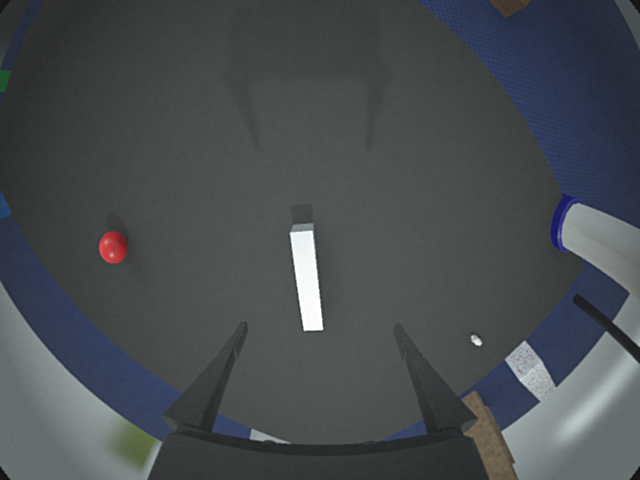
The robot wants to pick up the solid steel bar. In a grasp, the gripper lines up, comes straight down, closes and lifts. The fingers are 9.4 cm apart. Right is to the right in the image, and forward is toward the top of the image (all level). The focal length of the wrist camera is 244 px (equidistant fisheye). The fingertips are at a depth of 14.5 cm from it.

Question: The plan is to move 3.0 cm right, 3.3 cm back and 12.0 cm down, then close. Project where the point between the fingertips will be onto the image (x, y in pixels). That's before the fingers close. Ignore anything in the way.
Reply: (348, 281)

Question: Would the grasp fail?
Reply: Yes

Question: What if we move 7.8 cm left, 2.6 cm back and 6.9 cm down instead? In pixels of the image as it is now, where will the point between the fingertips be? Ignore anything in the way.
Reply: (239, 298)

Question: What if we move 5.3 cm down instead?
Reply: (321, 286)

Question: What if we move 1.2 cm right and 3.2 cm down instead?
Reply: (337, 301)

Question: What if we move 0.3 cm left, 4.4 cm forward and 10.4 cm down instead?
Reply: (317, 217)
